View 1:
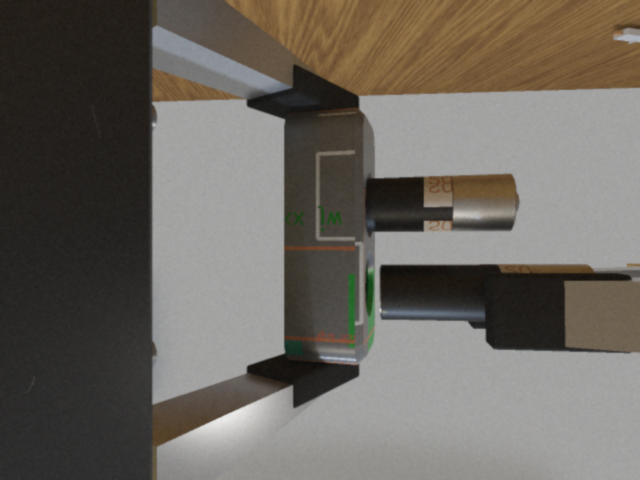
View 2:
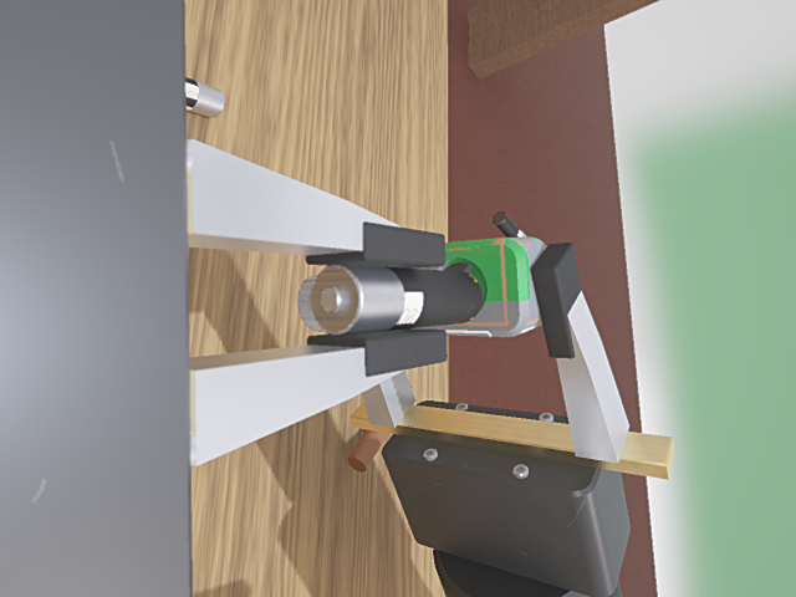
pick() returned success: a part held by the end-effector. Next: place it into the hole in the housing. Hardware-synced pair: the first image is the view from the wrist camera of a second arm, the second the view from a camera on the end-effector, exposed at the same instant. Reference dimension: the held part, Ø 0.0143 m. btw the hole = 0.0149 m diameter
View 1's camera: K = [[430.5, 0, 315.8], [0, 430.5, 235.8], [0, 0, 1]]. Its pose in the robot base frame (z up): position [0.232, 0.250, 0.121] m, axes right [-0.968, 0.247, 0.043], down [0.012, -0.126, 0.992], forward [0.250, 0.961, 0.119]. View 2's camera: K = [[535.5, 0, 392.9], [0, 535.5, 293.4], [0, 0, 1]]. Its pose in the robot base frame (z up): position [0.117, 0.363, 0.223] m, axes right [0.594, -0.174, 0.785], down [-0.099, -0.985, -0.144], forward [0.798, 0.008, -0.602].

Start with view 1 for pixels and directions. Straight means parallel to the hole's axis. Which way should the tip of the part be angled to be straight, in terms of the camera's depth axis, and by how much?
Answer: Away from the camera, 5°
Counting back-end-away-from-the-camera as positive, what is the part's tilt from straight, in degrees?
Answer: 5 degrees
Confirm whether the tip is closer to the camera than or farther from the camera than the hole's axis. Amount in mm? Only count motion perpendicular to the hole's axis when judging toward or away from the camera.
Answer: Closer, 2 mm
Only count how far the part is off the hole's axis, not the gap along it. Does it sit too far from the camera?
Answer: No.
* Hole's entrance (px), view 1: [369, 283]
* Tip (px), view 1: [379, 291]
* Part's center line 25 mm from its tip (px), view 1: [480, 292]
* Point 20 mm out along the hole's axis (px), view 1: [447, 285]
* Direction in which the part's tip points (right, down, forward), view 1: [-0.99, 0.01, 0.16]
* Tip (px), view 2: [459, 297]
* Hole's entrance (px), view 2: [458, 289]
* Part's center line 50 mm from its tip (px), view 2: [334, 299]
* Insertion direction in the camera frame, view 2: [0.59, -0.10, 0.81]
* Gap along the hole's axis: 3 mm
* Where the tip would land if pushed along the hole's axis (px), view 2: [464, 296]
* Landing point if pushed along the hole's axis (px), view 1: [368, 291]
